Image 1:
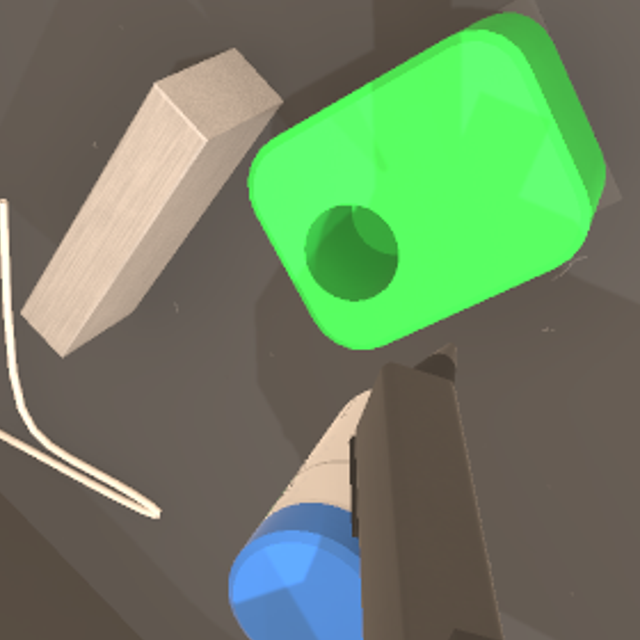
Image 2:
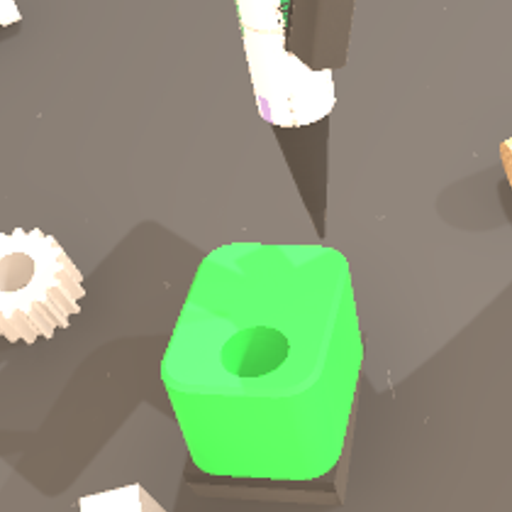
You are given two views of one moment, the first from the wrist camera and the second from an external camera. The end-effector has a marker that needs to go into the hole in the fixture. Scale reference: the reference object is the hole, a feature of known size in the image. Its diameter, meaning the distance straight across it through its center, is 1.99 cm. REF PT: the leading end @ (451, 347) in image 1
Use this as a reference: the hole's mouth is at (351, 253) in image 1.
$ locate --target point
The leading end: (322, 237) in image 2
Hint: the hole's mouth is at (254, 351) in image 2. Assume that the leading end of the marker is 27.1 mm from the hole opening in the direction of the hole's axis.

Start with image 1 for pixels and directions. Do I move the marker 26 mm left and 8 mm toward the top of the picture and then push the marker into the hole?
Yes. It's already straight, so go ahead.
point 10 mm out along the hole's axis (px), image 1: (337, 267)
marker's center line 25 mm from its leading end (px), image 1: (421, 399)
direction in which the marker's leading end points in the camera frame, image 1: [0.28, -0.45, 0.85]
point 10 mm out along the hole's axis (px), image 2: (248, 326)
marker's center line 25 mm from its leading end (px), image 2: (308, 163)
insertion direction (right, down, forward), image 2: [0.08, 0.68, 0.73]
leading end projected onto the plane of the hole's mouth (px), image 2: (335, 306)
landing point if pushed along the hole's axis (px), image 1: (477, 302)

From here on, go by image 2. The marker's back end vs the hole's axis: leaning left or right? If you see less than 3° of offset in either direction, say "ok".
ok
